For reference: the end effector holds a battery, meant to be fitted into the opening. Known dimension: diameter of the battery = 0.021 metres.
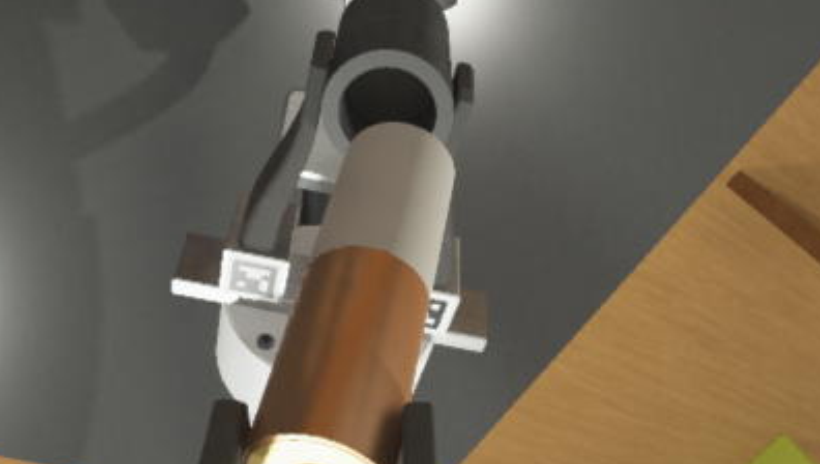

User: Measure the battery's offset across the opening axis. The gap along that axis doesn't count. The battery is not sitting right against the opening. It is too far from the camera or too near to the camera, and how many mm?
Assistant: Too near to the camera, by 2.8 mm.
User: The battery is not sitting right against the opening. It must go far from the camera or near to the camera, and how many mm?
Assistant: Far from the camera, by 2.8 mm.
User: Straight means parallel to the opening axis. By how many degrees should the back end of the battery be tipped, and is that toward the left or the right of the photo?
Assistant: 7°, toward the right.
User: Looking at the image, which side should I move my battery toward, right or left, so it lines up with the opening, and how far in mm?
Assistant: Left, 3.2 mm
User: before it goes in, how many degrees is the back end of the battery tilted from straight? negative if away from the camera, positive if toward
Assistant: -8°
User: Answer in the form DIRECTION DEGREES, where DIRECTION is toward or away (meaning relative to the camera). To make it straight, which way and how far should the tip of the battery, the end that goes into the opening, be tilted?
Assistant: away 8
